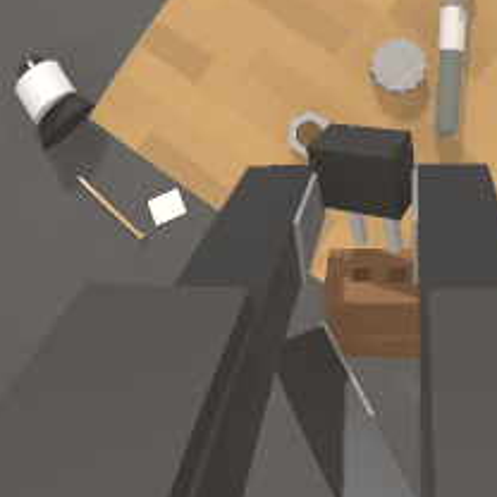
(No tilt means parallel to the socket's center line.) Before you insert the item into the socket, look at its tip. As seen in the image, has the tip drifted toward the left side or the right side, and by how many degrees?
The right side, 5 degrees
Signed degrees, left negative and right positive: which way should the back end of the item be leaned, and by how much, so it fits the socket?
+5°
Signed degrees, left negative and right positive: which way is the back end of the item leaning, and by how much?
-5°
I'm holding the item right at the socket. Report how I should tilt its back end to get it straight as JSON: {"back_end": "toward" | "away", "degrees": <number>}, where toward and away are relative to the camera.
{"back_end": "toward", "degrees": 6}
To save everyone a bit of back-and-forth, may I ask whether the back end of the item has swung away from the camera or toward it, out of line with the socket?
Away
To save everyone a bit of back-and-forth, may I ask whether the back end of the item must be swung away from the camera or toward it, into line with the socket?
Toward
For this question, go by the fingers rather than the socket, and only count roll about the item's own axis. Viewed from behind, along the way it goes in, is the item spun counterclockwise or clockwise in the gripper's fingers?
clockwise
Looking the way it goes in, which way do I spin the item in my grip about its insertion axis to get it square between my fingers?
Counterclockwise
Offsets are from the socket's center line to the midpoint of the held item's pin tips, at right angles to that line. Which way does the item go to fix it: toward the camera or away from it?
Toward the camera, 2 mm.
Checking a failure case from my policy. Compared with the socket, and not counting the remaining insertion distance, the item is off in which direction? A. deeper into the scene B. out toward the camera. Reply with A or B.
A
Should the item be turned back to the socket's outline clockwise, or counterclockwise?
counterclockwise
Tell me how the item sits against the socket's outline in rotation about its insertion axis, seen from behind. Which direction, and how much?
Clockwise, 22 degrees
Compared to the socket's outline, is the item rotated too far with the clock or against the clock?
with
